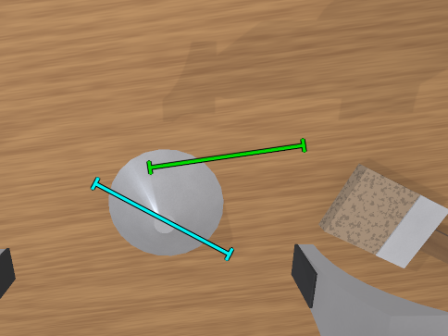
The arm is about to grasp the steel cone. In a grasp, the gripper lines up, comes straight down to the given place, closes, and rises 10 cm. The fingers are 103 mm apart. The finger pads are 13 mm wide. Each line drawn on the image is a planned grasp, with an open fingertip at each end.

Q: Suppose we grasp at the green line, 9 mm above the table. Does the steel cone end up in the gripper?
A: No
